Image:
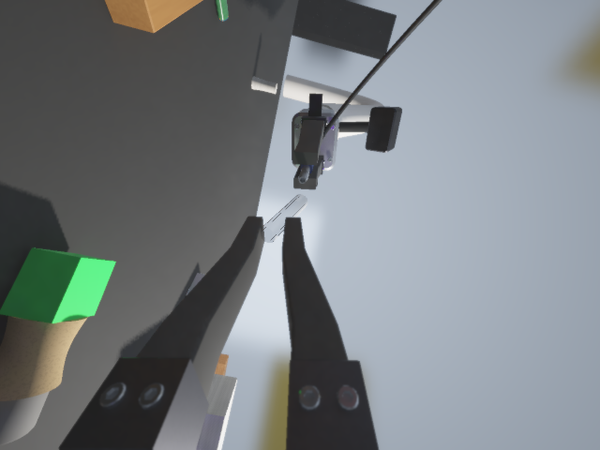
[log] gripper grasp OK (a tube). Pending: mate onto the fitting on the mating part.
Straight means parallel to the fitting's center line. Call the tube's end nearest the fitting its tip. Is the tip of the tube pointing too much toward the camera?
Yes

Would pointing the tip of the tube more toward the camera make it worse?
Yes

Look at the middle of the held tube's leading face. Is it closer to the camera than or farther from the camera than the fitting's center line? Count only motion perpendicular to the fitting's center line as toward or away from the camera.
Farther

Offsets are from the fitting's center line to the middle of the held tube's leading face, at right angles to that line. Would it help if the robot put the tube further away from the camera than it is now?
No

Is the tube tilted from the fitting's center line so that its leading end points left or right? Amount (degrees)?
16° right

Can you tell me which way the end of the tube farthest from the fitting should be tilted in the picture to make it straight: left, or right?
Right

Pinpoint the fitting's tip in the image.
(302, 180)

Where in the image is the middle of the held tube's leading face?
(301, 200)

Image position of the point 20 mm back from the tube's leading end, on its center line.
(288, 213)

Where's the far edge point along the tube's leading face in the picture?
(299, 206)

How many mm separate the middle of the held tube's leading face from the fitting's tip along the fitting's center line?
1.5 mm

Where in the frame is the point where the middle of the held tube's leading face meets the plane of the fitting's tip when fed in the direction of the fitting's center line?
(301, 199)

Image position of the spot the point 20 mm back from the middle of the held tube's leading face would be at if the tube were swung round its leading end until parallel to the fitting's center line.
(297, 214)

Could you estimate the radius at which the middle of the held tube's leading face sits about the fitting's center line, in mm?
14.0
